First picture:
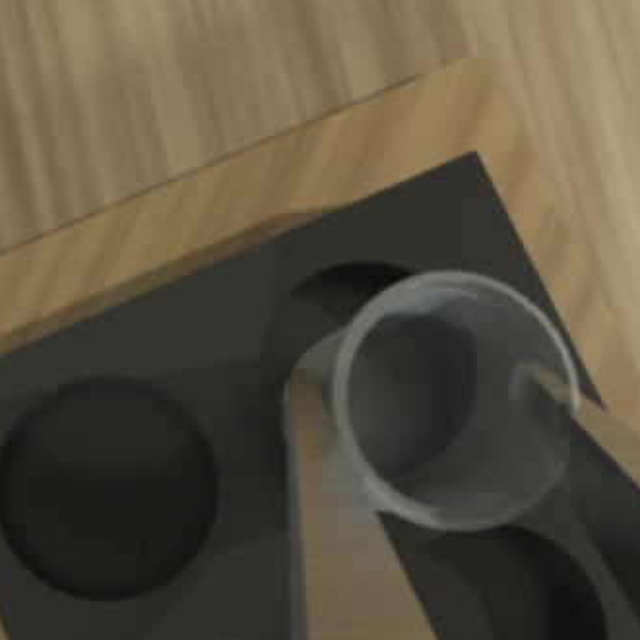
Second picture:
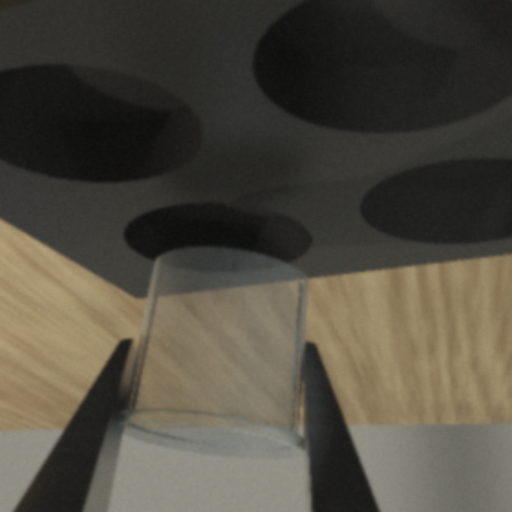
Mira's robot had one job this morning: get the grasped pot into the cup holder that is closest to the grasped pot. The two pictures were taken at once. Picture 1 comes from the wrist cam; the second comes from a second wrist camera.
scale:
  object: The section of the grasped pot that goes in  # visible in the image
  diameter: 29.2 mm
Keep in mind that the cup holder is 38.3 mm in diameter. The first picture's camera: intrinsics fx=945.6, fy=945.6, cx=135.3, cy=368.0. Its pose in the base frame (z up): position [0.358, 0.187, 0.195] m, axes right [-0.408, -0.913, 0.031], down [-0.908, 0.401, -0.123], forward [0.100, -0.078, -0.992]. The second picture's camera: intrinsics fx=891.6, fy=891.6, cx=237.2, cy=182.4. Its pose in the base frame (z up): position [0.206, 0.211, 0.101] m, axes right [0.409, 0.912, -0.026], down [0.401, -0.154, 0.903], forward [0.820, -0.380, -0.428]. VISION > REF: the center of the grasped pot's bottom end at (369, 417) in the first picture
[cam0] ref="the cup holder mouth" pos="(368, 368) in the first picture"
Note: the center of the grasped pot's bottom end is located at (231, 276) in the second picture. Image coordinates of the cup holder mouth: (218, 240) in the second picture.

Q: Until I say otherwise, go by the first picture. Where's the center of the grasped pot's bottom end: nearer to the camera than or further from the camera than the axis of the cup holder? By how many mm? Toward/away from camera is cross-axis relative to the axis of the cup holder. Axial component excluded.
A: Nearer, 6 mm
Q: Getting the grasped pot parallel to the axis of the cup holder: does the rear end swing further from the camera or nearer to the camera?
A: Nearer
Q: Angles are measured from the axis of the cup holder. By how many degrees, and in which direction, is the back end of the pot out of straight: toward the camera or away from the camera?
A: 6°, away from the camera
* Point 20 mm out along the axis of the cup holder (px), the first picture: (404, 352)
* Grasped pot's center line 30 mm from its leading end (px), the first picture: (456, 399)
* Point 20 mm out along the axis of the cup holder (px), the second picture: (214, 337)
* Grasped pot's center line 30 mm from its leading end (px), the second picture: (209, 438)
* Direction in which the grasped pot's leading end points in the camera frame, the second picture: [0.13, -0.90, 0.42]
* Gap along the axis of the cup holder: 11 mm
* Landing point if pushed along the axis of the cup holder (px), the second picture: (233, 223)
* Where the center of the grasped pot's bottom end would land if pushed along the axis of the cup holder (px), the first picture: (352, 421)
